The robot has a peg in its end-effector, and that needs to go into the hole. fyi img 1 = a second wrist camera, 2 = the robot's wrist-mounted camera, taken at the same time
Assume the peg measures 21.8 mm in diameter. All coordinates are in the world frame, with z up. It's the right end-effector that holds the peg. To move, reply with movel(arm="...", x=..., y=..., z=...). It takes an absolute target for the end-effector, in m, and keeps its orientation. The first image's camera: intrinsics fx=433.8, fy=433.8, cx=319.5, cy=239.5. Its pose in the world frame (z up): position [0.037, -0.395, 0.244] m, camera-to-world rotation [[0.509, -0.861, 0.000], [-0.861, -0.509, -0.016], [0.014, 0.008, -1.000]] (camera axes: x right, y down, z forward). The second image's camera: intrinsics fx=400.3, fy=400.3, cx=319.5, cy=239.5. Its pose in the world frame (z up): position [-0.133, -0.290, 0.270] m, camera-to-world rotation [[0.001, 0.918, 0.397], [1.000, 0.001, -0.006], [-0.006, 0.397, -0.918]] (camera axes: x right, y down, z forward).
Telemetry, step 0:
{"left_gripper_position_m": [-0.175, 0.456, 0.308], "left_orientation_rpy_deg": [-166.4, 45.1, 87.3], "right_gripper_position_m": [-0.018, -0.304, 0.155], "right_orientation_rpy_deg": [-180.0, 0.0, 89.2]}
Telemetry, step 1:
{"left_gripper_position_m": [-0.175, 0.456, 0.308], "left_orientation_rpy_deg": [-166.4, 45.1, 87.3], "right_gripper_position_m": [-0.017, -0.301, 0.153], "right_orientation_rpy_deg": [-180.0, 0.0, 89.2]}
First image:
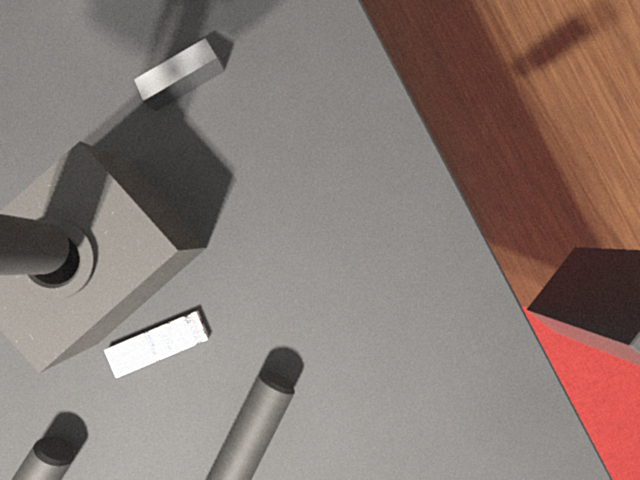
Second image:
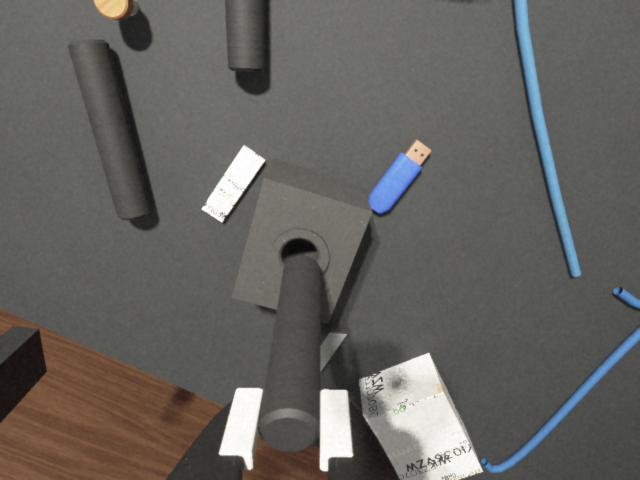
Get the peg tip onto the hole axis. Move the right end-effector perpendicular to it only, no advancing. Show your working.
Now at [-0.017, -0.301, 0.153]
Move by [-0.005, -0.002, 0.000]
x: -0.017 - 0.005 = -0.022
y: -0.301 - 0.002 = -0.303
z: 0.153 + 0.000 = 0.153
Answer: movel(arm="right", x=-0.022, y=-0.303, z=0.153)
